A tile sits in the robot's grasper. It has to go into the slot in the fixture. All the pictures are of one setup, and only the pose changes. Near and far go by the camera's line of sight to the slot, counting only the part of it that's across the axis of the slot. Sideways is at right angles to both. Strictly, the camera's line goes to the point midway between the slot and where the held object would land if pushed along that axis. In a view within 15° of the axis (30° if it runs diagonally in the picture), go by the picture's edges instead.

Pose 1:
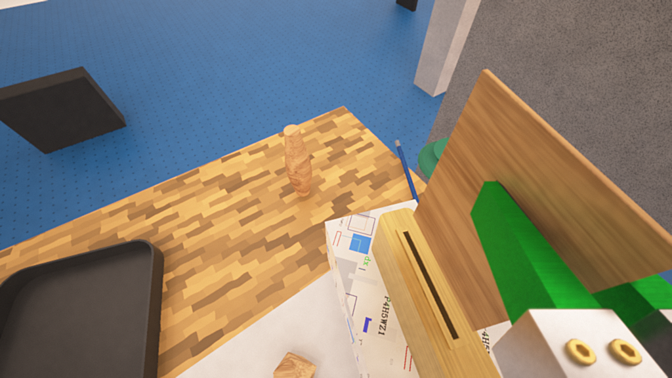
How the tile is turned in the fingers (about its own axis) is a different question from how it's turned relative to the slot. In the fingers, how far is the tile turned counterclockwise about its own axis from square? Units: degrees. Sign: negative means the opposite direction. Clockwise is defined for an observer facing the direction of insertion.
16

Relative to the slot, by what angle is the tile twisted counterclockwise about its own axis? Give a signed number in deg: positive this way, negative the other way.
0

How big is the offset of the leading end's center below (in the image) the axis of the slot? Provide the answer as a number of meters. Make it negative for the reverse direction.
0.000

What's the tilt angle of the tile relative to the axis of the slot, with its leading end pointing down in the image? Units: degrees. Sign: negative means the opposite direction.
0
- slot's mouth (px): x=428, y=278

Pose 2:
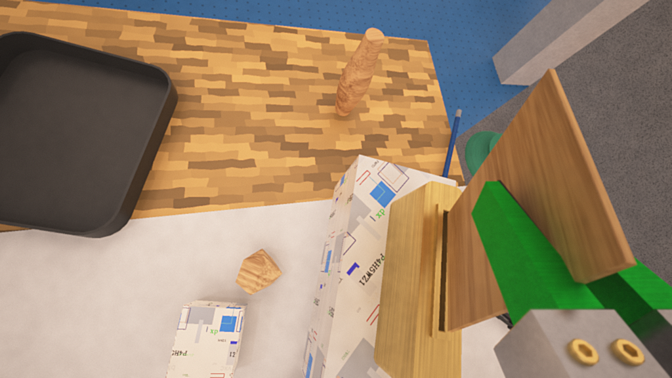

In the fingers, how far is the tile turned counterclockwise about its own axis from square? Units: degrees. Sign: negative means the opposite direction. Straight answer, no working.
-14

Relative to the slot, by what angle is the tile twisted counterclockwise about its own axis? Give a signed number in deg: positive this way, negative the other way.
-6

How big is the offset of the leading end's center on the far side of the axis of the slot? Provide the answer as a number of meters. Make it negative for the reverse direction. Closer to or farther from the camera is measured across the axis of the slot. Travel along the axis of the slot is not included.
-0.003

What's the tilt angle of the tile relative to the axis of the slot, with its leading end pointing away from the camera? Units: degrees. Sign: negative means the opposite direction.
13
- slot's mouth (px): x=444, y=266

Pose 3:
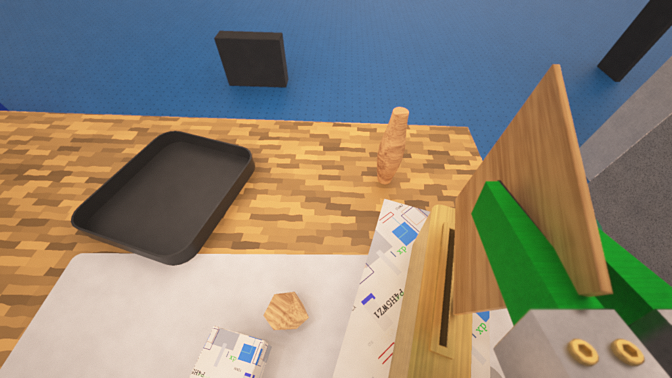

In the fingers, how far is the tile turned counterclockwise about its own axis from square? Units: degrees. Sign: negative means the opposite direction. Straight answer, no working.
-13

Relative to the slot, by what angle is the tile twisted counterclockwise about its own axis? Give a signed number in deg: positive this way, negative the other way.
6

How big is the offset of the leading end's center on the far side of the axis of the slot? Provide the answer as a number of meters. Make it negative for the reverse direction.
0.013

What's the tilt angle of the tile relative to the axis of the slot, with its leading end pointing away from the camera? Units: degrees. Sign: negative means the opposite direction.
11
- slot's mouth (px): x=448, y=279

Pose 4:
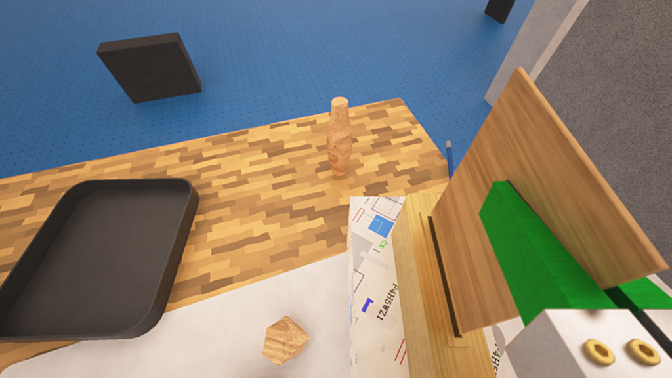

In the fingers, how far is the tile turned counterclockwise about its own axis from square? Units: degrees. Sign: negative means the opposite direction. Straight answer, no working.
0

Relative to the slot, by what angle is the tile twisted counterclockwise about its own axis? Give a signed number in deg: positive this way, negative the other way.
0

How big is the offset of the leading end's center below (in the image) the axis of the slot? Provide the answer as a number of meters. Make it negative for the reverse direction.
0.000

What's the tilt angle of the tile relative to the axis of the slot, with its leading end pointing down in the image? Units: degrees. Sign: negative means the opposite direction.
0
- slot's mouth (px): x=442, y=268
